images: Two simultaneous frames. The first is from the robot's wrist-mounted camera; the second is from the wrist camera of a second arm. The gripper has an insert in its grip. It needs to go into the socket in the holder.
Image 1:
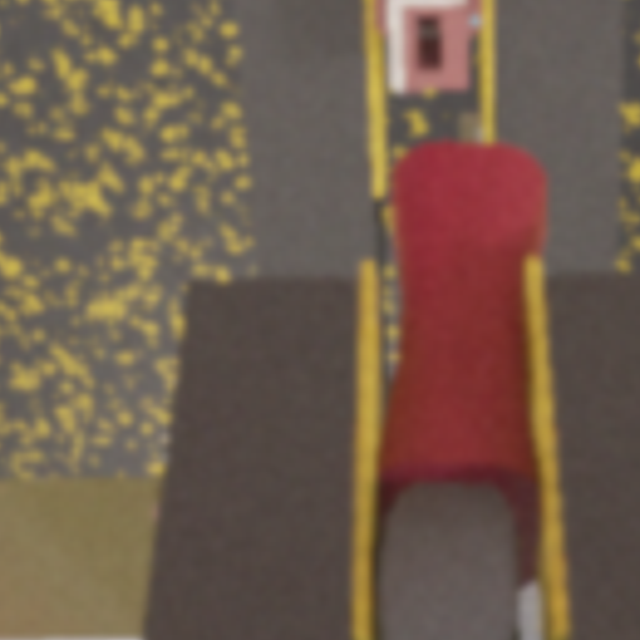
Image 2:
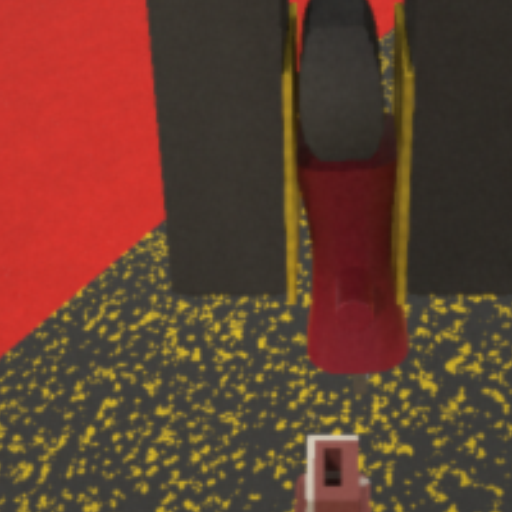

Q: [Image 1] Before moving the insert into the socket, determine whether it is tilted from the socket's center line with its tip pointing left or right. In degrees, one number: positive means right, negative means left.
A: 3
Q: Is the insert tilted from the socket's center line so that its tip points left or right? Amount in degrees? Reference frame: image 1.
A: right, 3°
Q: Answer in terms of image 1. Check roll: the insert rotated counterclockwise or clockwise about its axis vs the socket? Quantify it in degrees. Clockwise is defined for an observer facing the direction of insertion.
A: 0°
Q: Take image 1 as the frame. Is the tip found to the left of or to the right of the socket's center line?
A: right
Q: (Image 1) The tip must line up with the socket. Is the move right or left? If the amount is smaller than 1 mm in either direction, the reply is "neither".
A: left
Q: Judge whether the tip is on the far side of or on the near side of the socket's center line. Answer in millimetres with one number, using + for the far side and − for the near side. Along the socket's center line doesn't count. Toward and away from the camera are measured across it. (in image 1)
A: -1.5
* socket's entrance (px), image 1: (428, 42)
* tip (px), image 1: (471, 138)
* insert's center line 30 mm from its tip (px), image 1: (456, 521)
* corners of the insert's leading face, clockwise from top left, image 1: (461, 112), (481, 112), (482, 164), (462, 164)
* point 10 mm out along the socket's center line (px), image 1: (430, 136)
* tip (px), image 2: (360, 377)
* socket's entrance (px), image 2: (332, 466)
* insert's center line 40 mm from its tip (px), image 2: (339, 50)
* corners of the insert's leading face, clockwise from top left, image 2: (353, 361), (366, 361), (367, 394), (353, 394)
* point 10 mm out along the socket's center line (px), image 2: (332, 400)
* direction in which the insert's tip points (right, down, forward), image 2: [0.06, 0.89, 0.45]
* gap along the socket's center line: 11.8 mm
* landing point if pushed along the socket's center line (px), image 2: (359, 456)
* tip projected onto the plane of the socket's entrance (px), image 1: (467, 27)
